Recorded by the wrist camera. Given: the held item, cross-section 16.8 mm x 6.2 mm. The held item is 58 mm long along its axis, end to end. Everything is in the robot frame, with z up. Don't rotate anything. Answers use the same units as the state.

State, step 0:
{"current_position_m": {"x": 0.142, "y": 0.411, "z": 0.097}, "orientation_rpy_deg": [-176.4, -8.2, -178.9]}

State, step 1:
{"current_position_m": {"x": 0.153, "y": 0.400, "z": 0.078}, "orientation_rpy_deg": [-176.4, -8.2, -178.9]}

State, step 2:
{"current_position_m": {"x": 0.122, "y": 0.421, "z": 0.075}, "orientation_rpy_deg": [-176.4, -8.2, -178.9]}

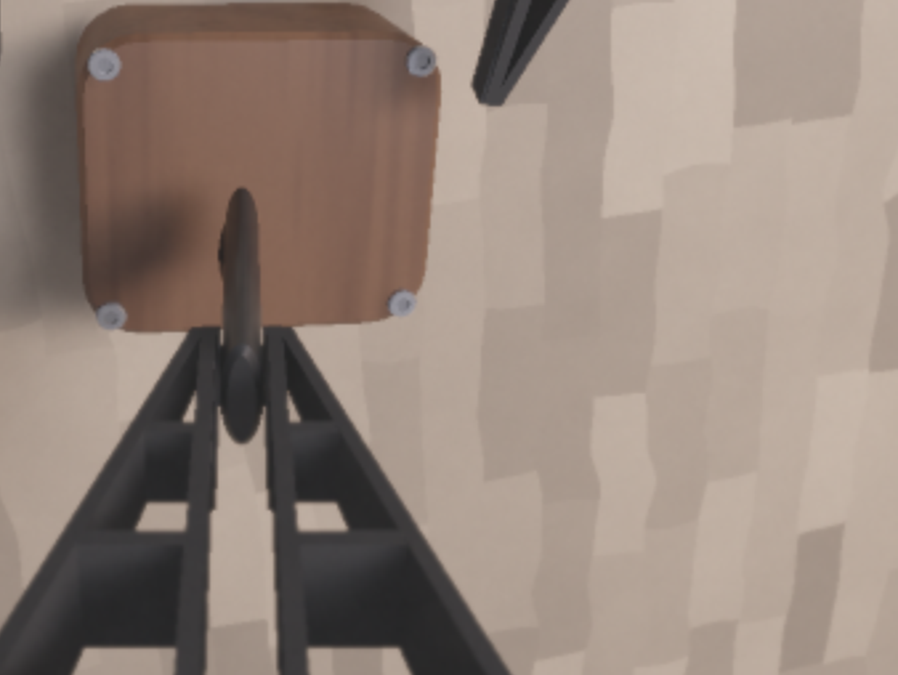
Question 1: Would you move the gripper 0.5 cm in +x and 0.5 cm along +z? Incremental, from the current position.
{"x": 0.005, "y": 0.000, "z": 0.005}
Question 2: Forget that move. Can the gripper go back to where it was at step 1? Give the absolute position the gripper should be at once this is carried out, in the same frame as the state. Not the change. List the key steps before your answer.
Now at {"x": 0.122, "y": 0.421, "z": 0.075}
Move by {"x": 0.031, "y": -0.021, "z": 0.003}
x: 0.122 + 0.031 = 0.153
y: 0.421 - 0.021 = 0.400
z: 0.075 + 0.003 = 0.078
=> {"x": 0.153, "y": 0.400, "z": 0.078}
